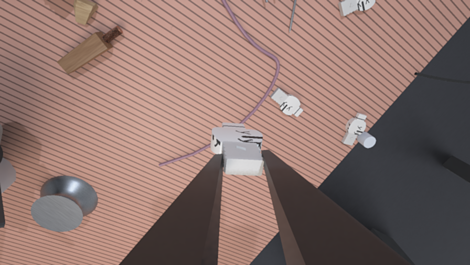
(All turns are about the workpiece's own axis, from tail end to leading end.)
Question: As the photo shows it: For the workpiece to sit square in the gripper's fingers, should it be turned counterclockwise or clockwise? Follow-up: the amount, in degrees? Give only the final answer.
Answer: Counterclockwise, 11 degrees

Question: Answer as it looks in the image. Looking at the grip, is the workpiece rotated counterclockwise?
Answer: No

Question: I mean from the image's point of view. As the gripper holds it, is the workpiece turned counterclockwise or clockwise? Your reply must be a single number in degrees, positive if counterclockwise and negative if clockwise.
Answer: -11
